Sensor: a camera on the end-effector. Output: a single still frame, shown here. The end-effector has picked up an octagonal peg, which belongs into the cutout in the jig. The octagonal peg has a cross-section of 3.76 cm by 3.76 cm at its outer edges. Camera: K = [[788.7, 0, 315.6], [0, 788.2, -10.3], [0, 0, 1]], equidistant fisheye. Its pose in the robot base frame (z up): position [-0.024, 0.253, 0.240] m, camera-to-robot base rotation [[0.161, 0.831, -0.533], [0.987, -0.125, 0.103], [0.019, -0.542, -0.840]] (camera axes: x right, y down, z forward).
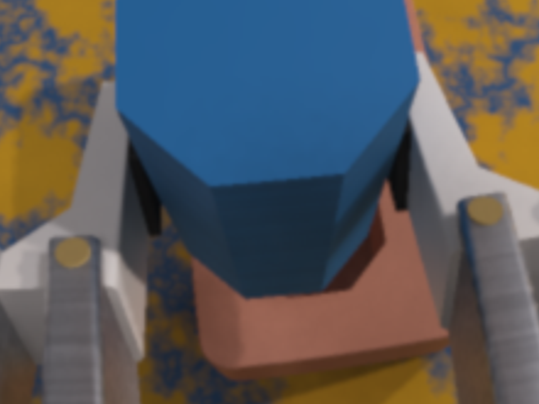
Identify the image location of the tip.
(273, 210)
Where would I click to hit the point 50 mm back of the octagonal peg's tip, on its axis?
(267, 117)
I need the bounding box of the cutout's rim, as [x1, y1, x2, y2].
[233, 153, 384, 297]
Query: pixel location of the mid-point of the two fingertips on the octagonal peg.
(266, 111)
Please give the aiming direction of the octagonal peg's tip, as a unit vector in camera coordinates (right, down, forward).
[-0.03, 0.54, 0.84]
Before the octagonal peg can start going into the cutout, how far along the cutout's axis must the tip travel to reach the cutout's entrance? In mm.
39.2 mm
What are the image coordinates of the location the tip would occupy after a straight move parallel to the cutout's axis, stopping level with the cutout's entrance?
(278, 253)
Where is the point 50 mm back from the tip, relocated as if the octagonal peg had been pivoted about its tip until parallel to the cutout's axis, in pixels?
(264, 115)
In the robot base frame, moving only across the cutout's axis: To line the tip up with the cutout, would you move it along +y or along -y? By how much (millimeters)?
+y, 8.9 mm
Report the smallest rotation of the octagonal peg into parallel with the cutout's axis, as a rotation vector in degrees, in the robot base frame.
[1, 0, 0]
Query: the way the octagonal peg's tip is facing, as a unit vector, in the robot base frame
[-0.01, -0.01, -1.00]
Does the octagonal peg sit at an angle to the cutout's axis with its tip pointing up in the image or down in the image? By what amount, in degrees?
0°
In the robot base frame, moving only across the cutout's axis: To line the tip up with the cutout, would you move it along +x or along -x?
-x
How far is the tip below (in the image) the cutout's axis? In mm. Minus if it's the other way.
8.2
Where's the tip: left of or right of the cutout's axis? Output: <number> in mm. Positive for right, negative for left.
-7.7
